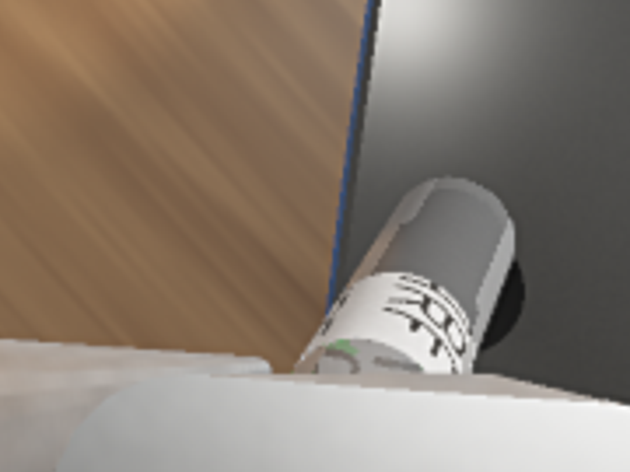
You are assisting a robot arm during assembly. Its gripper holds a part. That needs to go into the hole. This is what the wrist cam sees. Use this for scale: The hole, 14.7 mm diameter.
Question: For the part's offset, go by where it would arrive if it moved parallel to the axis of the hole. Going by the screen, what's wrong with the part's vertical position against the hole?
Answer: It's high

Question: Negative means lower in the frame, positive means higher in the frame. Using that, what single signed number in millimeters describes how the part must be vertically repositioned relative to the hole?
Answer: -7.7 mm

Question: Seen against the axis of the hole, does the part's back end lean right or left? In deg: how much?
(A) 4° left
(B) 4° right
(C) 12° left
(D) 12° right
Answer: C

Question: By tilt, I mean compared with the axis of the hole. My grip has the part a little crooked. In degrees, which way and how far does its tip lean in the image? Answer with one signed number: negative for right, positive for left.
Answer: -12°

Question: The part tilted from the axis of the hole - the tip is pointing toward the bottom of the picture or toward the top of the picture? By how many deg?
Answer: Up, 11°

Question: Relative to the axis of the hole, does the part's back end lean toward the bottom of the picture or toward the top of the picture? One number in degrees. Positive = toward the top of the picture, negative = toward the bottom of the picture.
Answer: -11

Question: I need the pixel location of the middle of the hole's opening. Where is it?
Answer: [460, 291]

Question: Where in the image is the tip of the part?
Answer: [454, 234]

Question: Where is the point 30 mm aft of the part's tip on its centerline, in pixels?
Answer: [398, 344]

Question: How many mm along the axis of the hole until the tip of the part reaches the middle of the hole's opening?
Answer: Unclear from nearly end-on: roughly 4 to 23 mm. A look from the side would settle it.

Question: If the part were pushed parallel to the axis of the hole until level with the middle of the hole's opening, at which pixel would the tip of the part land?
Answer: [451, 224]
